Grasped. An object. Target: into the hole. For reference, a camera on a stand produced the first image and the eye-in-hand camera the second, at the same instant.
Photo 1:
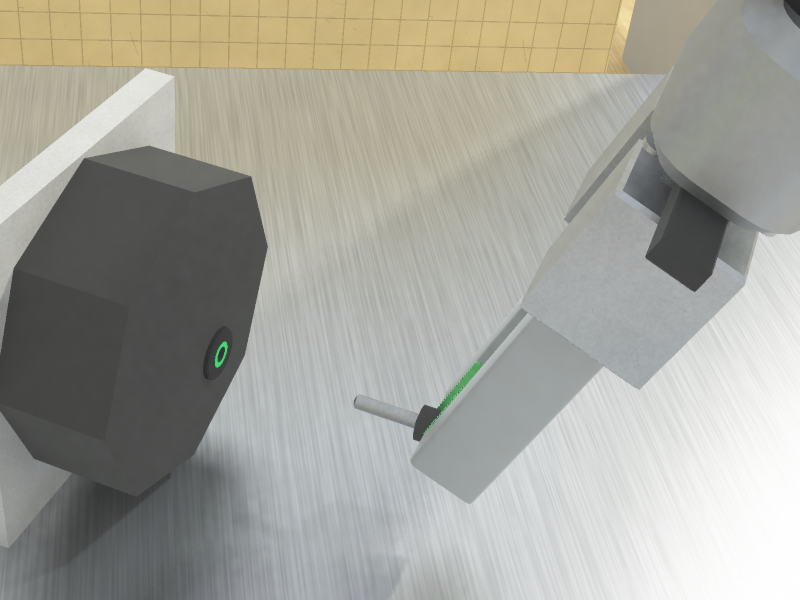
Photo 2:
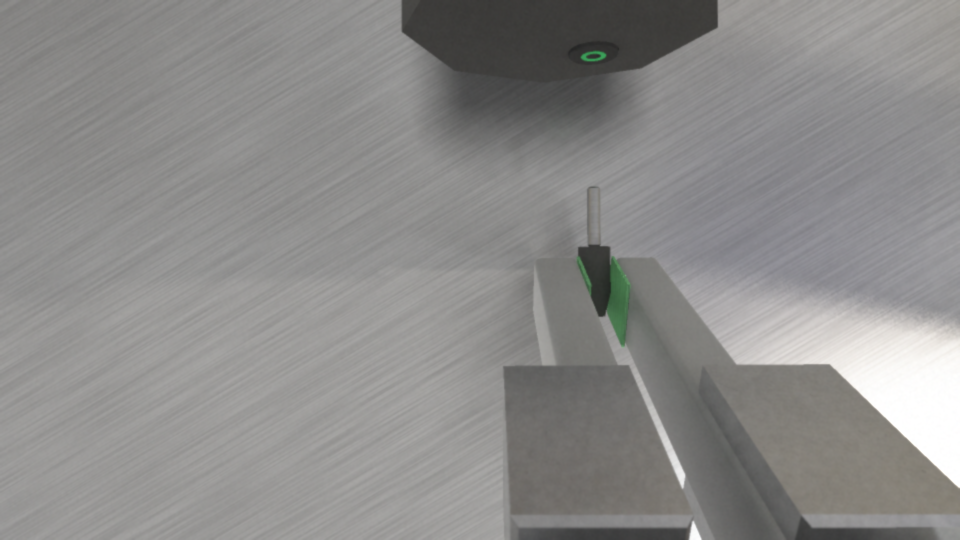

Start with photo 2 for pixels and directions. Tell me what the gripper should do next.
It's lined up and straight, so push it straight in.
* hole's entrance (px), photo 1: [221, 354]
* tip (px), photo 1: [355, 400]
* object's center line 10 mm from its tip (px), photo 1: [390, 412]
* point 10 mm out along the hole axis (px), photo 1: [254, 365]
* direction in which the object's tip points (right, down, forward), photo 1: [-0.93, -0.29, 0.22]
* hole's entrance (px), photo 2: [593, 56]
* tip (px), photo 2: [593, 186]
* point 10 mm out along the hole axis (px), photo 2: [593, 89]
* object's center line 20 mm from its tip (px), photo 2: [594, 253]
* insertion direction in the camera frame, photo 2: [-0.01, -1.00, 0.00]
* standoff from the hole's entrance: 39 mm
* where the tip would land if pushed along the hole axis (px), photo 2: [592, 56]
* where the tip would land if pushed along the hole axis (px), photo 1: [220, 355]
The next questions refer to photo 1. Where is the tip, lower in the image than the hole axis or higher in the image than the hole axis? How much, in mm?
0 mm
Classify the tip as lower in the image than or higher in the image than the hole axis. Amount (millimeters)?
0 mm
